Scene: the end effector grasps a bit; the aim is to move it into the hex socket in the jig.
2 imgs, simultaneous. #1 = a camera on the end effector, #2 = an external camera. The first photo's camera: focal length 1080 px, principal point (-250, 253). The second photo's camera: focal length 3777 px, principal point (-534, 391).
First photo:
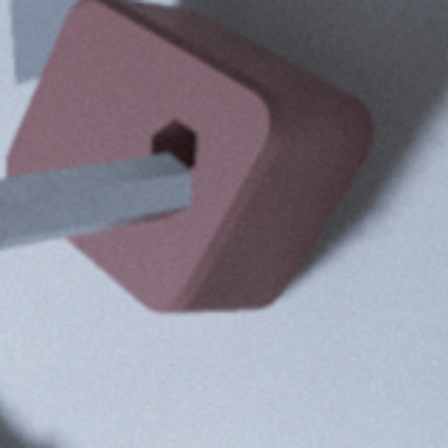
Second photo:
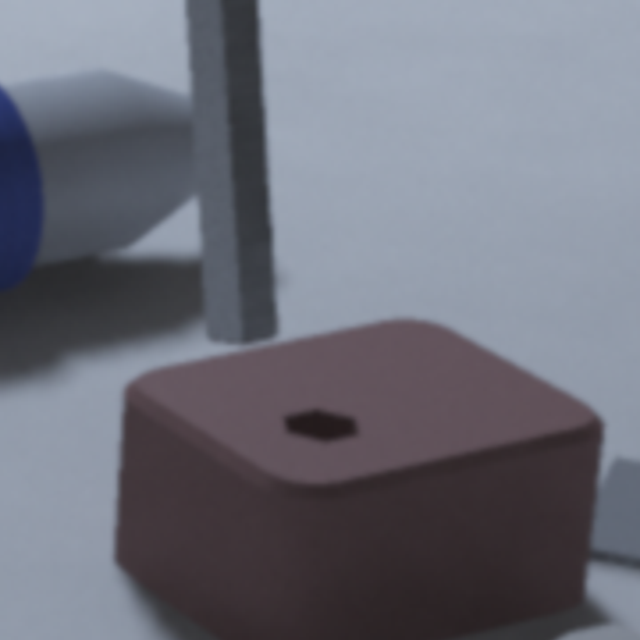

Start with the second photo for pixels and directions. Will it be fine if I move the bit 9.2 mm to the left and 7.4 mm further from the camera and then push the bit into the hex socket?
No. That move goes the wrong way. Swing the bit's back end 7° to the right and 5° nearer to the camera, pivoting on its leading end. Roll it 6° anticlockwise, as seen from its back end. Move the bit 9.2 mm to the right and 7.4 mm further from the camera. Then guide it straight in.
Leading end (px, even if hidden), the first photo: (170, 185)
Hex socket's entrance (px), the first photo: (173, 150)
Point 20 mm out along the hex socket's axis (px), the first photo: (77, 142)
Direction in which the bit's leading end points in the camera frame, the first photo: [0.87, -0.15, 0.47]
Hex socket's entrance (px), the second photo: (321, 425)
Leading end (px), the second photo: (243, 335)
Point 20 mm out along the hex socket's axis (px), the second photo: (335, 260)
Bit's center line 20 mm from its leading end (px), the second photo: (232, 159)
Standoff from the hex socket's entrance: 13.3 mm
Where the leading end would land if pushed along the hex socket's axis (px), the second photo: (234, 445)
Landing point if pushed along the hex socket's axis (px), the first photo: (233, 188)
